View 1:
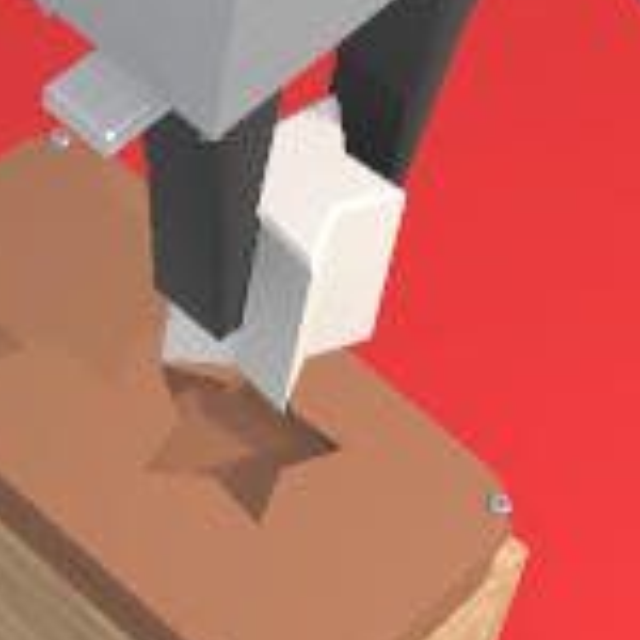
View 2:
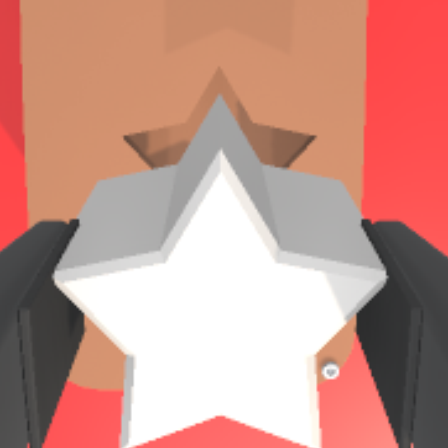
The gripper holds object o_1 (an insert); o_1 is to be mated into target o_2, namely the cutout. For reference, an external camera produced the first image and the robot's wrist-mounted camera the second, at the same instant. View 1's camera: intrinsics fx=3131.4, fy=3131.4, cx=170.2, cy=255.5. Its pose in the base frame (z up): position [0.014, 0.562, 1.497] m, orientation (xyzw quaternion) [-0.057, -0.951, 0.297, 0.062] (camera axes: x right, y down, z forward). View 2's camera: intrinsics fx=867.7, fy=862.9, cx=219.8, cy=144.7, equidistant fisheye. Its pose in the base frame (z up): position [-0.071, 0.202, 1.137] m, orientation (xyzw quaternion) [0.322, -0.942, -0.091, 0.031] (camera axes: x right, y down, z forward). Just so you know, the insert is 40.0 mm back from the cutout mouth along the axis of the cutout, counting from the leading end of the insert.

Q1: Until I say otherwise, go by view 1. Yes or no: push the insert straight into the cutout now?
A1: Yes. It's lined up and straight, so push it straight in.

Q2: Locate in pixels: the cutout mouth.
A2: (238, 431)

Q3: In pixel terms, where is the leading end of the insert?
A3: (259, 323)

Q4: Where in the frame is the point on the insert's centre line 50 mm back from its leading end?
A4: (289, 170)

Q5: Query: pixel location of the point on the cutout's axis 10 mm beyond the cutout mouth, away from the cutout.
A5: (243, 405)

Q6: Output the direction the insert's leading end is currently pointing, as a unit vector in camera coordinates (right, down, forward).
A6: [-0.09, 0.57, 0.81]

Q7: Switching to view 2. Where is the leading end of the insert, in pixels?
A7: (219, 217)

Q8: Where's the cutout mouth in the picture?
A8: (219, 167)

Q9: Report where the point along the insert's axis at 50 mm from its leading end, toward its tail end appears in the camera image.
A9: (220, 331)

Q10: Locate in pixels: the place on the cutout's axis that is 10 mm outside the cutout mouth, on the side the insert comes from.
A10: (219, 177)

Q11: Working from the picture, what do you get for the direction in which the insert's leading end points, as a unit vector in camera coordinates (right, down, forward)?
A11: [0.00, -0.19, 0.98]

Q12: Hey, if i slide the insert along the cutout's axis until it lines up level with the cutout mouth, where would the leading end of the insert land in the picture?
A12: (219, 167)

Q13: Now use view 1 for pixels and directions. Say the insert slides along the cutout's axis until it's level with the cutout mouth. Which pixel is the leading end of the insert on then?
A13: (238, 430)

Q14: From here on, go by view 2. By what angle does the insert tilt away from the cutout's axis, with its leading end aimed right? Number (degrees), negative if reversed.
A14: 0

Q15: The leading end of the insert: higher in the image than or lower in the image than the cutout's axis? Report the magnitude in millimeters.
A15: 0.0 mm
